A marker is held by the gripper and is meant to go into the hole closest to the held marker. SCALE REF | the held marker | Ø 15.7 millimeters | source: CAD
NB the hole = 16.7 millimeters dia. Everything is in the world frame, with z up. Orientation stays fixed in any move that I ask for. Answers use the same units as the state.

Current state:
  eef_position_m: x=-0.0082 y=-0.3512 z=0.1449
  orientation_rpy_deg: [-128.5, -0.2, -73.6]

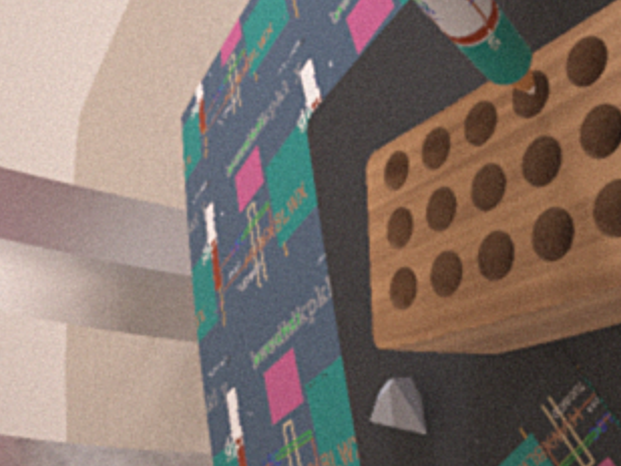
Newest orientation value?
[-128.5, -0.2, -73.6]
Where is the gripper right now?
x=-0.0082 y=-0.3512 z=0.1449
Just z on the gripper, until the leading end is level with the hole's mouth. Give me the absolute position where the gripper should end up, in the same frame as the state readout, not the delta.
x=-0.0082 y=-0.3512 z=0.1436
